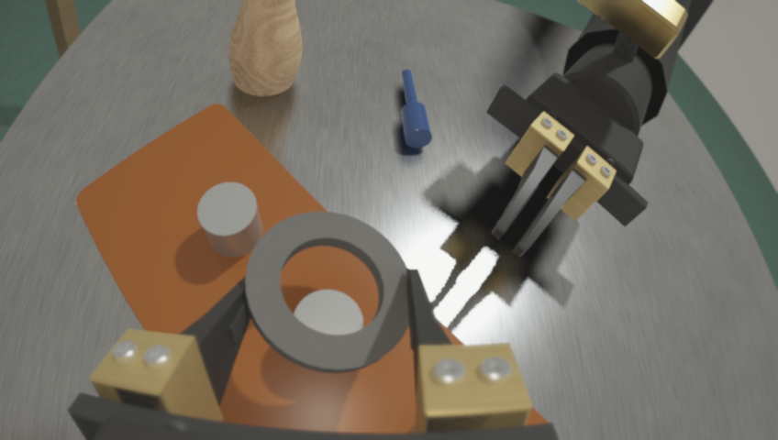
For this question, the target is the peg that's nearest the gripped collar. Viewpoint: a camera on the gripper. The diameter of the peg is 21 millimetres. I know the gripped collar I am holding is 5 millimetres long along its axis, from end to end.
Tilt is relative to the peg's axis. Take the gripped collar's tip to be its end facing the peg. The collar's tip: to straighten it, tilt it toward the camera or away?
Away, by 6°.
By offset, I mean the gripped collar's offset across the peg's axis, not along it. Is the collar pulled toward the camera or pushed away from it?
pushed
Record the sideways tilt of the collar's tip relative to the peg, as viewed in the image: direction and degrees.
Left, 11°
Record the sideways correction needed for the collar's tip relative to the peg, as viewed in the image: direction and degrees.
Right, 11°
